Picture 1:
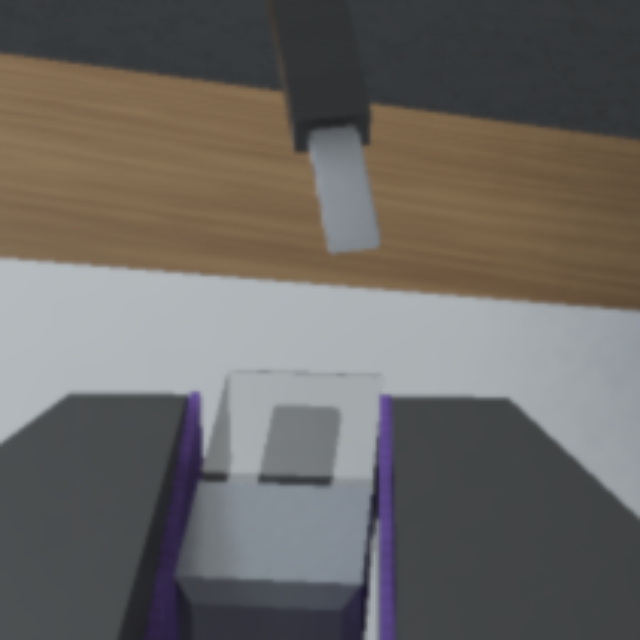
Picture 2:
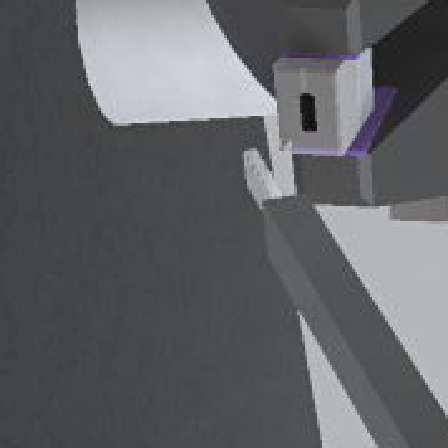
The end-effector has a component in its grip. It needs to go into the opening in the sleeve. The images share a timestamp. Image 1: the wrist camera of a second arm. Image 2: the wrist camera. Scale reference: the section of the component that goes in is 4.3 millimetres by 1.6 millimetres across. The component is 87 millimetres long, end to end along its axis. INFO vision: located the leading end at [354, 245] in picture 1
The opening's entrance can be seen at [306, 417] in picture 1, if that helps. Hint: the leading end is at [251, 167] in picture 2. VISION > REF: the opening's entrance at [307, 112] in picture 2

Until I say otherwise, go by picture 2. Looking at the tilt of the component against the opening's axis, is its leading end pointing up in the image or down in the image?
Up
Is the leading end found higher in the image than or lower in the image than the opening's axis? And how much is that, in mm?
Higher, 1.5 mm
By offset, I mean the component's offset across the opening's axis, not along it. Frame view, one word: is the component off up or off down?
up
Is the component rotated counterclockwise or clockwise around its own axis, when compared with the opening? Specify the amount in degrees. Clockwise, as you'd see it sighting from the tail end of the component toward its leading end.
0.0°
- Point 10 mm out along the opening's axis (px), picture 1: [319, 344]
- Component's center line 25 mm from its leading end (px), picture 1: [309, 15]
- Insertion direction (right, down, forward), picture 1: [-0.06, 0.51, -0.86]
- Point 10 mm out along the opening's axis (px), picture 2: [289, 136]
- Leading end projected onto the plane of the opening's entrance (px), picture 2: [305, 100]
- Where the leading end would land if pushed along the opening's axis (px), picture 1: [327, 419]
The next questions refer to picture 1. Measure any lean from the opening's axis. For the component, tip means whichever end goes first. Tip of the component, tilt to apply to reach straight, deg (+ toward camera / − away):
27.8°
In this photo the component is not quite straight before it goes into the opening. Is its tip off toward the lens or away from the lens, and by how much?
Away from the lens, 27.8°
